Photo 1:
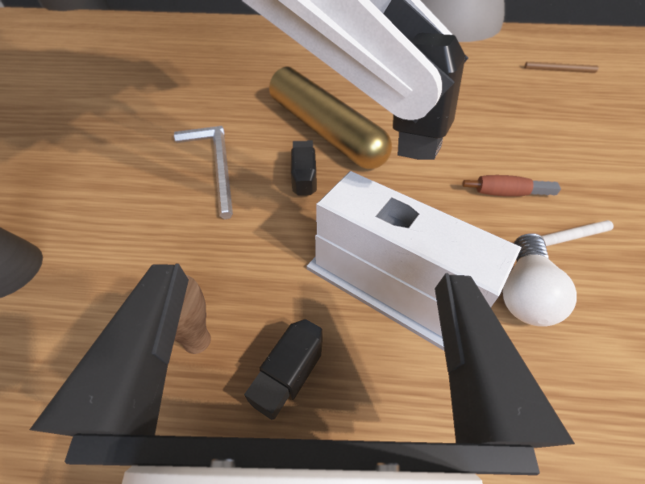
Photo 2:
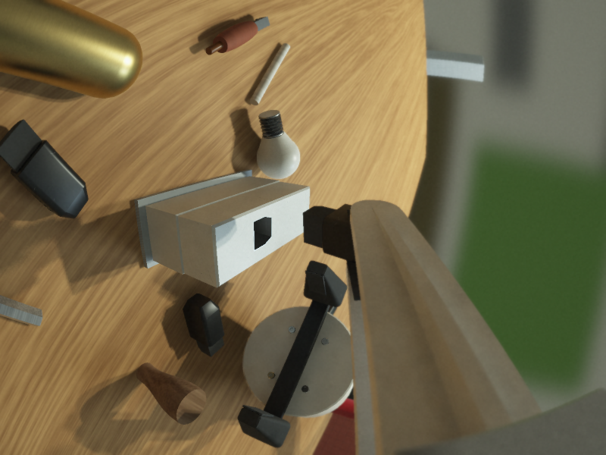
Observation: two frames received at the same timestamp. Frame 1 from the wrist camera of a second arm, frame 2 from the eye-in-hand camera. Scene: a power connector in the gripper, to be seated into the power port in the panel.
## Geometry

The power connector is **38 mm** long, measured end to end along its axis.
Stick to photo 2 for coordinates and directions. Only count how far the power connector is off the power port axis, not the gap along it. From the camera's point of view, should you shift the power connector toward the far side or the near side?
The far side

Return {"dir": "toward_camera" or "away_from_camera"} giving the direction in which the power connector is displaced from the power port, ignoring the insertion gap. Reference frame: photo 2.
{"dir": "toward_camera"}

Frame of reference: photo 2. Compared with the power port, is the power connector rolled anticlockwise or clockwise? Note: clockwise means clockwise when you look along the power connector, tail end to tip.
Anticlockwise

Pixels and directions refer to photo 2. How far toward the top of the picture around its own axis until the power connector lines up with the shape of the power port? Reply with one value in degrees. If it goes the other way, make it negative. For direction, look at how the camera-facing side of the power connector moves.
+7.4

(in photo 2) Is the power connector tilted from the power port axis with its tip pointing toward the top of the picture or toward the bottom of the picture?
Up

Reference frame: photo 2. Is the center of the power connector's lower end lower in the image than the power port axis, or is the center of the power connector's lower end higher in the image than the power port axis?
Higher

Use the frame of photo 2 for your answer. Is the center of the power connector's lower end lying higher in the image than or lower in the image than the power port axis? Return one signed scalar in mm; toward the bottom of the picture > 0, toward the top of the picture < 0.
-9.0

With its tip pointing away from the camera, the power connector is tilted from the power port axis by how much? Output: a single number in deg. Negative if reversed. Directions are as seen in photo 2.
+6.3

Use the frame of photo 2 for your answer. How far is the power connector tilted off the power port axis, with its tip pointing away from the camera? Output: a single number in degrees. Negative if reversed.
+6.3
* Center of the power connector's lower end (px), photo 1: (420, 149)
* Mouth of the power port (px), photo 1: (398, 213)
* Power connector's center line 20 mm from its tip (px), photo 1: (426, 98)
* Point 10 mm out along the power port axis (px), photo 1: (402, 195)
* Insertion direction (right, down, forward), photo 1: [0.00, 0.63, 0.77]
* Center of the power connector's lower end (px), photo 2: (312, 221)
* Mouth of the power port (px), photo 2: (263, 231)
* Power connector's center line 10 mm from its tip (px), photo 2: (333, 227)
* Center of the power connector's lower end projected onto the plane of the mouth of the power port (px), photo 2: (261, 210)
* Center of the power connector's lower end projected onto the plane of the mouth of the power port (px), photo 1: (408, 198)

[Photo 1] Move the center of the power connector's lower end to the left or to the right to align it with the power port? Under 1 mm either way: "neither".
Left

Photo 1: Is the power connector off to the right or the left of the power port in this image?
The right
